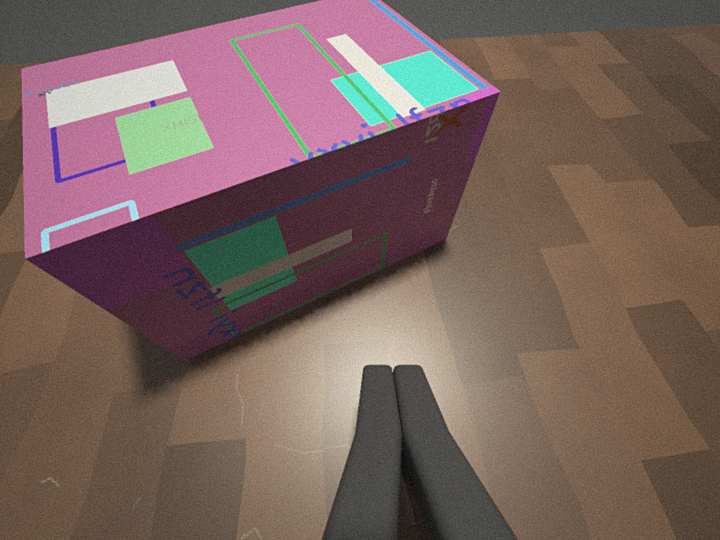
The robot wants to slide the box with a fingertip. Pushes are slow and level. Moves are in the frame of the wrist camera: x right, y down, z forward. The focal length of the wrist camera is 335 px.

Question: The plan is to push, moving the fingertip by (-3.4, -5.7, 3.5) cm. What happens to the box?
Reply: It slides along with almost no turn.

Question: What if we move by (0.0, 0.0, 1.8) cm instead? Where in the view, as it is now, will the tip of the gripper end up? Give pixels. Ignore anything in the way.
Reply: (387, 369)

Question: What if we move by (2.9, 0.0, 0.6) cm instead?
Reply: (476, 380)

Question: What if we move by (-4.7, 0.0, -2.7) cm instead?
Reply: (201, 426)
